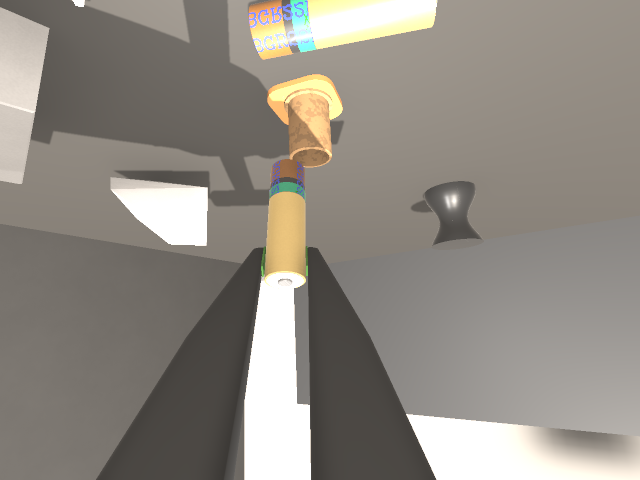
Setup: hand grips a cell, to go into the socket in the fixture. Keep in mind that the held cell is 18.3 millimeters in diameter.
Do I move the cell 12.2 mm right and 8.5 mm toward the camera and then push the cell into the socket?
No. Swing the cell's tail end 17.7° away from the camera, pivoting on its leading end. Then make that move, and slide it straight in.
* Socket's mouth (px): (310, 158)
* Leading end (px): (288, 170)
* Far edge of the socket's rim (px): (310, 166)
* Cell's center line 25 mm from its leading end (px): (287, 208)
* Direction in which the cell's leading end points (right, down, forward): [-0.03, -0.85, 0.52]
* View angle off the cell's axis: 47.1°
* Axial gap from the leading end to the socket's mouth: 2.7 mm
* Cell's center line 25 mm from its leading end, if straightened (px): (289, 215)
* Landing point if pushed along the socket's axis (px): (288, 166)
